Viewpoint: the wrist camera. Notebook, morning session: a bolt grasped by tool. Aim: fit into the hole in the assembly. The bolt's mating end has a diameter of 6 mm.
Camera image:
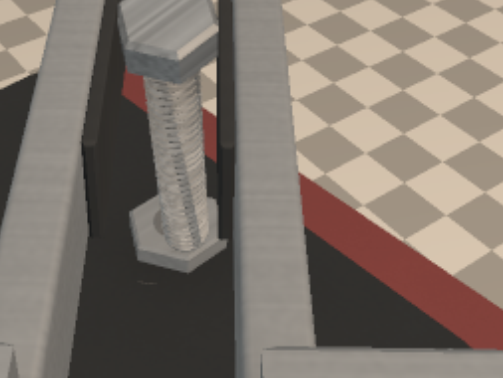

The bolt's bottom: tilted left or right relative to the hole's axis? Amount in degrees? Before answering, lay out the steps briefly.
Bottom at (186, 231)
30 mm back along its center line: (174, 98)
If it were straight, that would be at (184, 38)
The difference has a component of 11.3 px left
At about 9.12 px/mm, that's 11.3 / 9.12 = 1.2 mm
Its tail end leans asin(1.2 / 30) = 2° that way, so its bottom points right
So: Right, 2°
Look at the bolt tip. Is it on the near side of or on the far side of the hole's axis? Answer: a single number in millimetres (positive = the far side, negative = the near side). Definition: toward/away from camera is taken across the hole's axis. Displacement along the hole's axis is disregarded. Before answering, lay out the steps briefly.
Bottom at (186, 231), hole at (177, 221)
Gap along the axis ≈ 3.0 mm
Pushed straight in, it lands at (186, 248)
Its miss has a component of 27.8 px to the near side
Scale that way ≈ 5.46 px/mm
Offset = 27.8 / 5.46 = 5.1 mm
So: -5.1
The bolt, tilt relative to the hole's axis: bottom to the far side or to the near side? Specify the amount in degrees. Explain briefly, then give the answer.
Bottom at (186, 231)
30 mm back along its center line: (174, 98)
If it were straight, that would be at (184, 38)
The difference has a component of 48.8 px to the near side
At about 5.3 px/mm, that's 48.8 / 5.3 = 9.2 mm
Its tail end leans asin(9.2 / 30) = 18° that way, so its bottom points to the far side
So: Far side, 18°
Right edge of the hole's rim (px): (202, 220)
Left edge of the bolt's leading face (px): (163, 232)
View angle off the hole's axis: 46°
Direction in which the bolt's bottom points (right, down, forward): [0.04, 0.65, 0.76]
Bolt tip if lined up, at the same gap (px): (177, 204)
